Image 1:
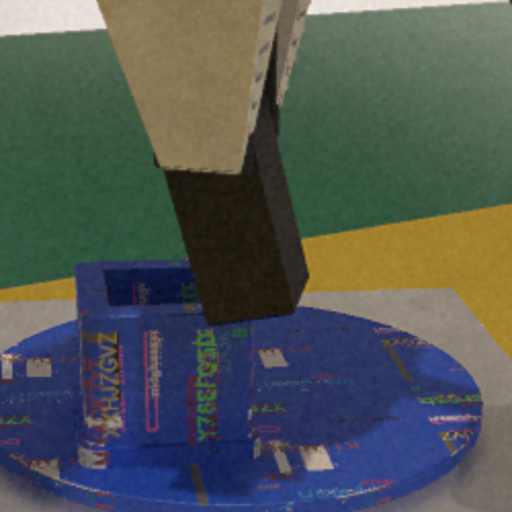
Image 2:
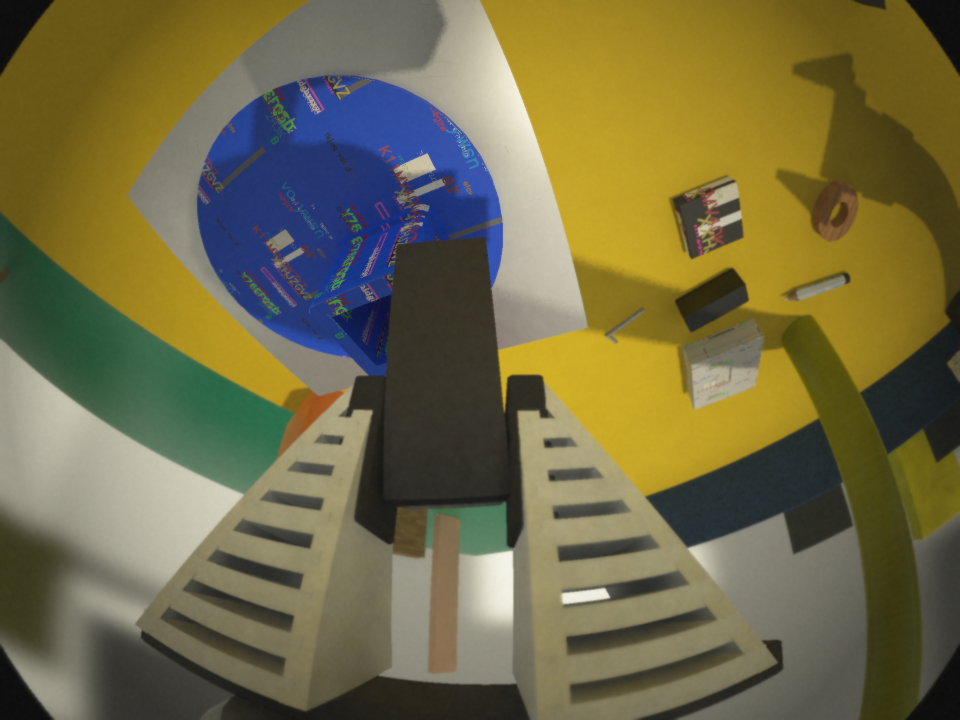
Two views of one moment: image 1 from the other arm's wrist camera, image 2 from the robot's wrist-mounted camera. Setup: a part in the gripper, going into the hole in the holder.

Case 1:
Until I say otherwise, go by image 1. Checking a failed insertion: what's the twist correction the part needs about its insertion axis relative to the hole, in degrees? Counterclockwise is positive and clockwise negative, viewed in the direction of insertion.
20.3°
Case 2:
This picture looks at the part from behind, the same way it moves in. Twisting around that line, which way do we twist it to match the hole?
Counterclockwise.
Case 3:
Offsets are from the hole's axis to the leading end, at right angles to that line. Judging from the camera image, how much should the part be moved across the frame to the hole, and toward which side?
21.7 mm toward the left
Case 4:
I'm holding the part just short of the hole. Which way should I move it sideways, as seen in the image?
Left.
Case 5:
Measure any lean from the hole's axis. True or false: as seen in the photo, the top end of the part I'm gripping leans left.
True
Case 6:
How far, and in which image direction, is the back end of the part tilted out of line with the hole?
14.6° to the left
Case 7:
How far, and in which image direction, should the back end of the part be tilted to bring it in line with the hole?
14.6° to the right
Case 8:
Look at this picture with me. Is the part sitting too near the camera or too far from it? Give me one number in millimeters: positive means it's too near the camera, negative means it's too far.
+26.8 mm
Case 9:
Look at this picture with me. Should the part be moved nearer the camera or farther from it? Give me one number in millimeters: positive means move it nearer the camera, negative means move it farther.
-26.8 mm
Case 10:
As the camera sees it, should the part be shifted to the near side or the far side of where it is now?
the far side
